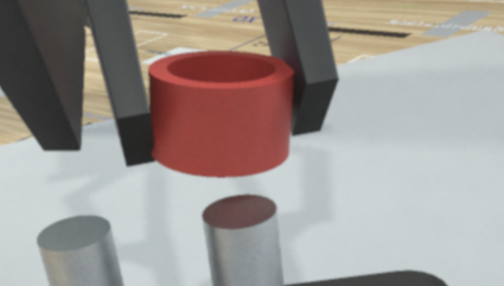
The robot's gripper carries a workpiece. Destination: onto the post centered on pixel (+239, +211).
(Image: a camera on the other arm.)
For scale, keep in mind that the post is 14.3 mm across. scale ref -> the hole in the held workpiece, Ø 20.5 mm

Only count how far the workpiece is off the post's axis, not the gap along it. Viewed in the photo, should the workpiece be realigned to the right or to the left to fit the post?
Right
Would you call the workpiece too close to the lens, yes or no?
No
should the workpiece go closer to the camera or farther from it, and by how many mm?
closer to the camera, 13.0 mm
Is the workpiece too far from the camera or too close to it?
Too far from the camera, by 13.0 mm.
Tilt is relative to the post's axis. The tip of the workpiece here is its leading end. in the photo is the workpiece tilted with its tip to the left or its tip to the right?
left
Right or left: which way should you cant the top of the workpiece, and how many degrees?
Left, 8 degrees
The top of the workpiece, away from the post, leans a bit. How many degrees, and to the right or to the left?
8° to the right
